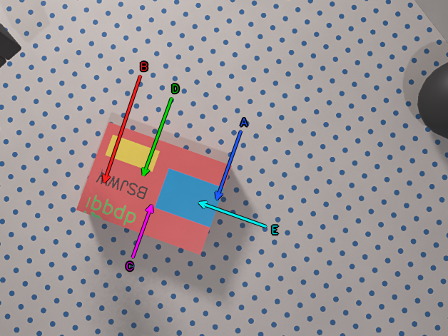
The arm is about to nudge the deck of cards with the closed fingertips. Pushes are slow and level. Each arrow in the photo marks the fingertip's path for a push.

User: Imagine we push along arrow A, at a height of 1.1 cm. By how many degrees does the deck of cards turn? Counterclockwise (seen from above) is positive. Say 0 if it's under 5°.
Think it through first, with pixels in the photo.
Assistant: The push goes from (240, 131) to (217, 198).
In the photo, it goes mostly down.
The center of mass is at (156, 187).
The push's line passes right of the center of mass.
Pushing down, right of the center of mass, turns it clockwise.
Answer: -28
